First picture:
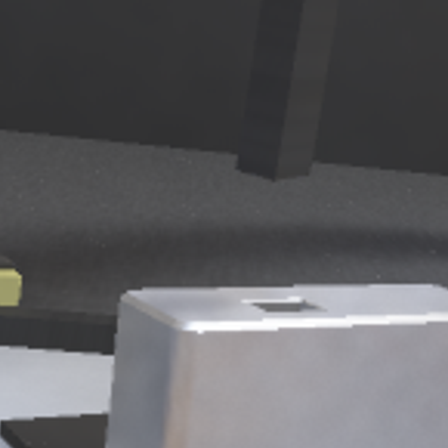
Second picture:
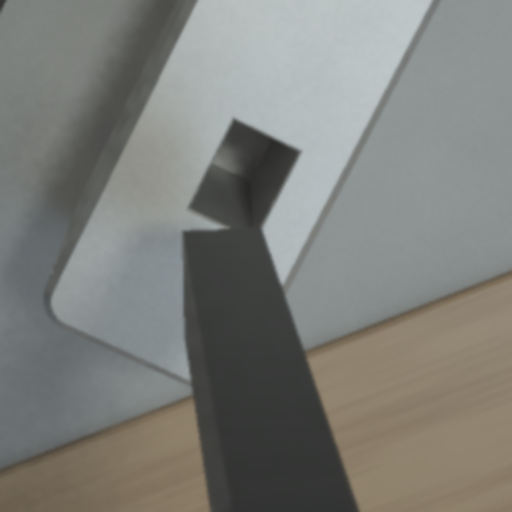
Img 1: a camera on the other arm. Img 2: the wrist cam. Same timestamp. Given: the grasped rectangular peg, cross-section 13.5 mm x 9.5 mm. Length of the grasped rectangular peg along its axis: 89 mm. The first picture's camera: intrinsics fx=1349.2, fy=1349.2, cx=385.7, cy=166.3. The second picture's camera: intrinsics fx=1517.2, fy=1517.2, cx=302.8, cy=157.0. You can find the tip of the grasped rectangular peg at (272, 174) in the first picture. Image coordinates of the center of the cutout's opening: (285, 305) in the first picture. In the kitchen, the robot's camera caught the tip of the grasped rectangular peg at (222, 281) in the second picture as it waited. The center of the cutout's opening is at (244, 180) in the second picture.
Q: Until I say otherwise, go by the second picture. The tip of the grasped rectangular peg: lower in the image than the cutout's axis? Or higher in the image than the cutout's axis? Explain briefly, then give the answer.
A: Tip at (222, 281), cutout at (244, 180)
Gap along the axis ≈ 27.5 mm
Pushed straight in, it lands at (222, 221)
Its miss has a component of 40.7 px down in the image
Scale that way ≈ 7.03 px/mm
Offset = 40.7 / 7.03 = 5.8 mm
So: Lower

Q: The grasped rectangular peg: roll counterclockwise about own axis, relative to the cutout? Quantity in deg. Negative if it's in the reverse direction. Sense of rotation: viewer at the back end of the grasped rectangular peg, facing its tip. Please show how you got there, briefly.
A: Across its tip, its midline runs from (182, 282) to (261, 279)
Matched to the cutout, that would run from (186, 265) to (257, 296)
So it's rolled about 27° counterclockwise
So: 27

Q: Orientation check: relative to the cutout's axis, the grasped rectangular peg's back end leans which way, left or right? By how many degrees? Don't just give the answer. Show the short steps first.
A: Tip at (222, 281)
50 mm back along its center line: (266, 469)
If it were straight, that would be at (220, 449)
The difference has a component of 45.9 px right
At about 11.28 px/mm, that's 45.9 / 11.28 = 4.1 mm
Its back end leans asin(4.1 / 50) = 5° that way, so its tip points left
So: Right, 5°

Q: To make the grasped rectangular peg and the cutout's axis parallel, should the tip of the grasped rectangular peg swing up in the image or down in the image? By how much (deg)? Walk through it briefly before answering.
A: Tip at (222, 281)
50 mm back along its center line: (266, 469)
If it were straight, that would be at (220, 449)
The difference has a component of 21.3 px down in the image
At about 10.5 px/mm, that's 21.3 / 10.5 = 2.0 mm
Its back end leans asin(2.0 / 50) = 2° that way, so its tip points up in the image
So: Down, 2°

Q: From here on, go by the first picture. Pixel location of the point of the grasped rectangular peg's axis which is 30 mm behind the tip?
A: (296, 28)

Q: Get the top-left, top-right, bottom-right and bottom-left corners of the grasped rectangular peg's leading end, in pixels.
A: (235, 171), (271, 166), (309, 176), (274, 182)

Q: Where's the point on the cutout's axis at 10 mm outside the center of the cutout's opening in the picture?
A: (290, 258)

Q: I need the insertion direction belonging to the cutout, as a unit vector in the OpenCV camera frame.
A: [-0.12, 0.99, 0.10]

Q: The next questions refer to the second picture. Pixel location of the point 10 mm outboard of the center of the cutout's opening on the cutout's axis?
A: (245, 198)

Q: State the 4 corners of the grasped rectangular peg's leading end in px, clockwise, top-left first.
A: (181, 229), (261, 226), (261, 331), (183, 335)

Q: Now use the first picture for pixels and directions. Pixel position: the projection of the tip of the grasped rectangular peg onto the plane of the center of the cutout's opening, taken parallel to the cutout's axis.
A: (258, 306)
